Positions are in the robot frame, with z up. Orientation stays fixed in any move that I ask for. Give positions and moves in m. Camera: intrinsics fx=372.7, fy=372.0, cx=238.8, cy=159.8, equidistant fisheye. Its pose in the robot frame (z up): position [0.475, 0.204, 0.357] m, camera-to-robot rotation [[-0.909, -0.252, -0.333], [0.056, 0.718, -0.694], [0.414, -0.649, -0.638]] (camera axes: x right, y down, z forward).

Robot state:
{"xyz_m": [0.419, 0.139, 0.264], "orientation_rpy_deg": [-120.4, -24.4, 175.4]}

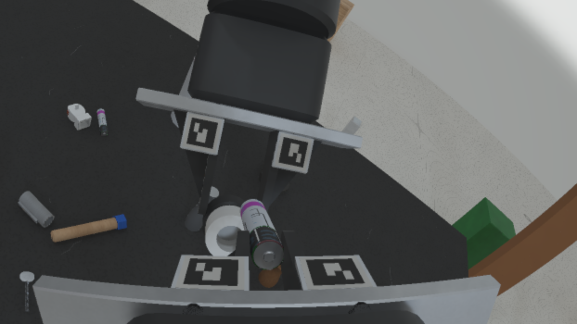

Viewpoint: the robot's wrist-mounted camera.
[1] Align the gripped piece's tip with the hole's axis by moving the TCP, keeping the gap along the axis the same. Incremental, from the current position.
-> [0.004, 0.008, -0.014]
